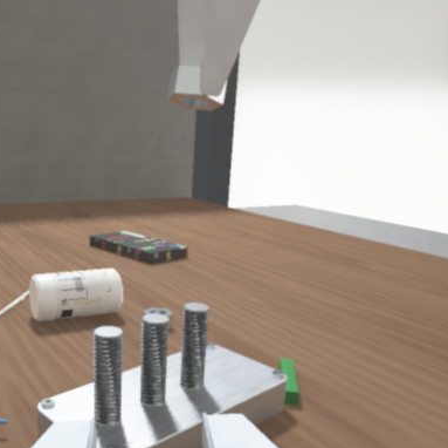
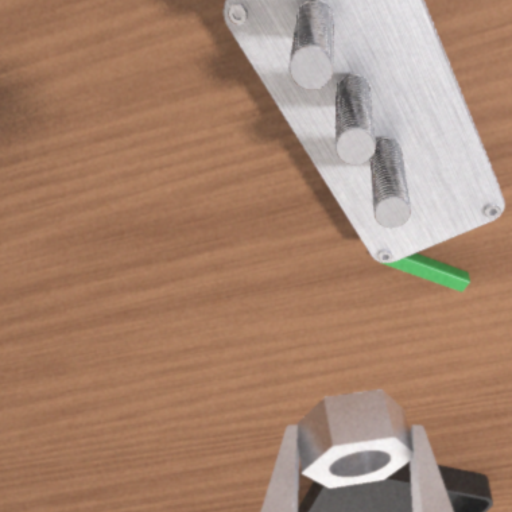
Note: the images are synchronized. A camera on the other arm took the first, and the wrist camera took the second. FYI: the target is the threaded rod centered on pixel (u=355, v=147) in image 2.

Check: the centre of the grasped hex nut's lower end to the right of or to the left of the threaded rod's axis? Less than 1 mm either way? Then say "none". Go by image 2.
left
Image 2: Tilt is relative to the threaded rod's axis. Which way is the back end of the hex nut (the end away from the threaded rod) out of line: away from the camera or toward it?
Away from the camera
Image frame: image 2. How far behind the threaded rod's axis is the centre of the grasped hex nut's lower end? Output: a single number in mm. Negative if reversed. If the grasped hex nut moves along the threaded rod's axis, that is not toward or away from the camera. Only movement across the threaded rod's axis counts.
11.5
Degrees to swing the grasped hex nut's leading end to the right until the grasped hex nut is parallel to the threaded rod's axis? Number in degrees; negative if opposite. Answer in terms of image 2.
10
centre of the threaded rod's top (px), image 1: (155, 317)
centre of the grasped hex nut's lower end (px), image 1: (194, 102)
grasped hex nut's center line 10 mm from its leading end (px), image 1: (198, 76)
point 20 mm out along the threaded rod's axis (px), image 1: (157, 273)
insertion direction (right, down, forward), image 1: [-0.03, 0.96, 0.28]
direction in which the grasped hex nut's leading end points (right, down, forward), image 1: [-0.16, 0.98, 0.06]
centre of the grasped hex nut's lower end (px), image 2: (350, 416)
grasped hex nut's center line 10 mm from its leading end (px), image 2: (360, 463)
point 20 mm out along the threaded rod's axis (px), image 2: (356, 184)
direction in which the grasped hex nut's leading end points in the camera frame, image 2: [-0.18, -0.80, 0.57]
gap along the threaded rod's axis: 88.2 mm
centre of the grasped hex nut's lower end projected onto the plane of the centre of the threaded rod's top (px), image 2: (346, 183)
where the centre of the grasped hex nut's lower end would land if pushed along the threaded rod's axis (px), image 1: (183, 318)
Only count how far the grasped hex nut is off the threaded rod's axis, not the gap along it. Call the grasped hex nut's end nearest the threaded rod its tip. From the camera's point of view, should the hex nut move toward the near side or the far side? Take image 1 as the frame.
Toward the near side.
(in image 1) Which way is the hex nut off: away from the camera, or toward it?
away
